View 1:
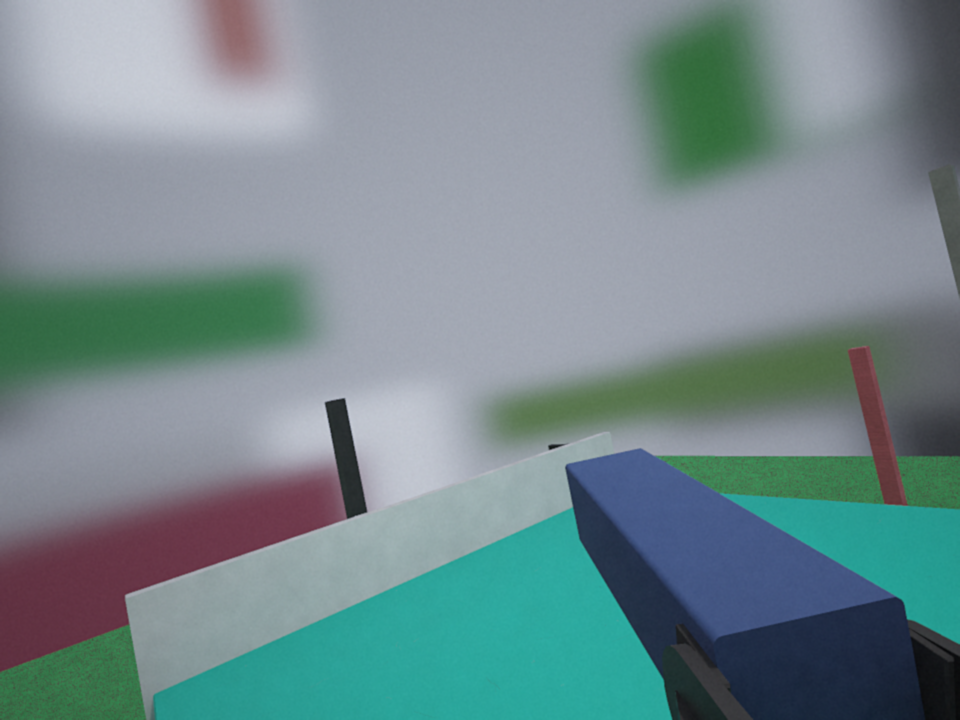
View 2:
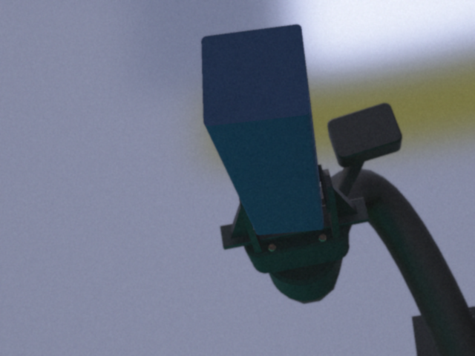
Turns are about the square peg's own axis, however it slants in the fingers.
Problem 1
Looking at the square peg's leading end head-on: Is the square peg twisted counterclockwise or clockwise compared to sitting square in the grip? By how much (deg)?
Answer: clockwise, 6.4°
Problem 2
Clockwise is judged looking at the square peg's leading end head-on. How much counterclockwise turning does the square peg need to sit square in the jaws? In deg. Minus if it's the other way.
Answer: 6.4
